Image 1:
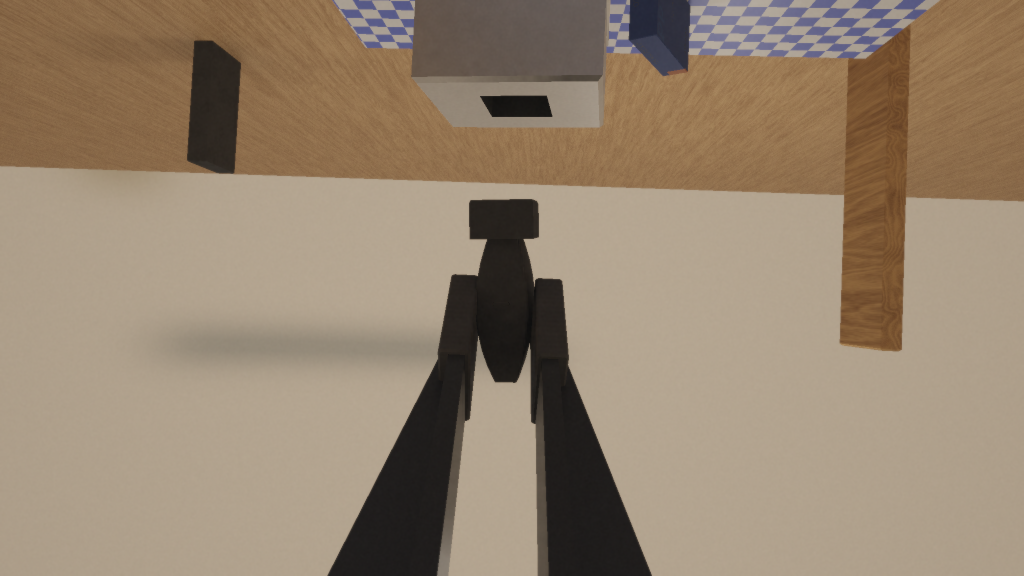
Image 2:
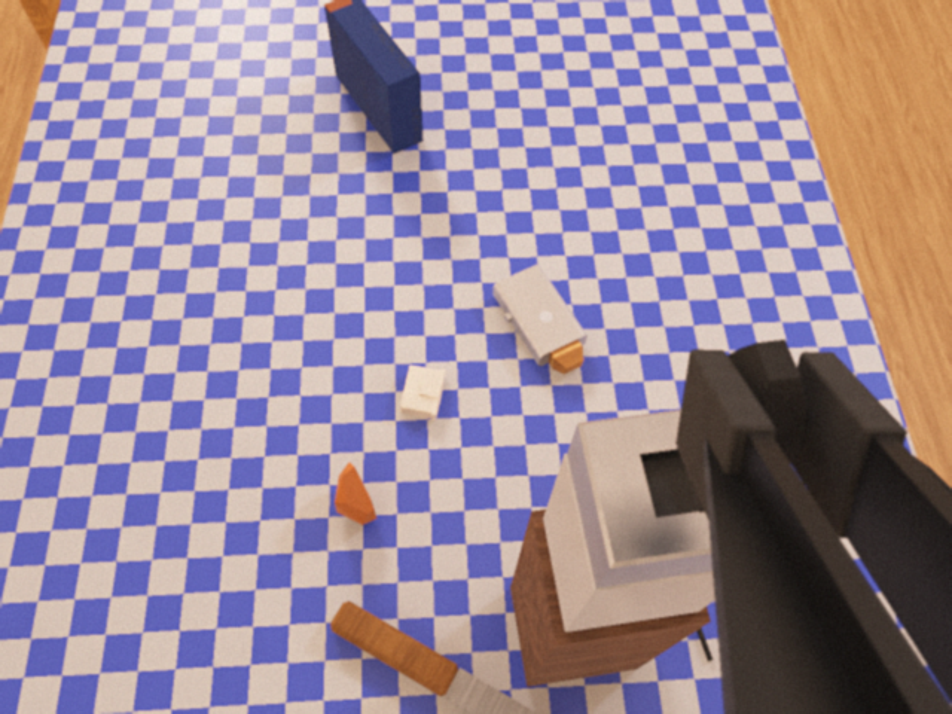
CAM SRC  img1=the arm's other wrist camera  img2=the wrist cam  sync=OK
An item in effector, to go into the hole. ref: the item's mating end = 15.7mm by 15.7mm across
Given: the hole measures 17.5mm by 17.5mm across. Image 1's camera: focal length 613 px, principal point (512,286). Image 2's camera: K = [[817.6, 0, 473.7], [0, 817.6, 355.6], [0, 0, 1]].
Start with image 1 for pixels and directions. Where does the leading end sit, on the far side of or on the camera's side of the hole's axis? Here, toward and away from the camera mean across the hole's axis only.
Camera's side

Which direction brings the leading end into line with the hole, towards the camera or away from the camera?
Away

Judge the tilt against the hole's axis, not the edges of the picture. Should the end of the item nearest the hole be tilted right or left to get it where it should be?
right

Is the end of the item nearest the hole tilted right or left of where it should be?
left

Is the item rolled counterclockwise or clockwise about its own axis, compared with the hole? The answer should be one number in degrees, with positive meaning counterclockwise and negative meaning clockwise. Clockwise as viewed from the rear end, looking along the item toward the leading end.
-1

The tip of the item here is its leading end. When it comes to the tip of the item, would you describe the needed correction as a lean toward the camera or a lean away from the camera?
Away

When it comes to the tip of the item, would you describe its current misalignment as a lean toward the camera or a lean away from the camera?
Toward

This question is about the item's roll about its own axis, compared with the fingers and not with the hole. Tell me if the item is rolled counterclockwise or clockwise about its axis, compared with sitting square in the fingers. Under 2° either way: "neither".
Counterclockwise
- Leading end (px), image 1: (505,200)
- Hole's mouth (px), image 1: (517,106)
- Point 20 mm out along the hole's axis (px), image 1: (514,180)
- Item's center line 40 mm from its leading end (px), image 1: (507,354)
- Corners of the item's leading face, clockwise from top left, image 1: (470,199), (531,198), (537,201), (481,202)
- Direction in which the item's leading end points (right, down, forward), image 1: [-0.01, -0.99, -0.10]
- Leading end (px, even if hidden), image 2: (722,478)
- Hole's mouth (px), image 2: (680,480)
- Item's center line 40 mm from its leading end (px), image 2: (768,379)
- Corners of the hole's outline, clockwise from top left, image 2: (639,453), (703,445), (722,508), (655,517)
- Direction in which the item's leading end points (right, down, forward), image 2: [0.04, 0.58, 0.81]
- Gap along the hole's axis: 27 mm
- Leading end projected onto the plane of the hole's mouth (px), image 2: (692,513)
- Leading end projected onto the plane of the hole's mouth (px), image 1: (510,95)
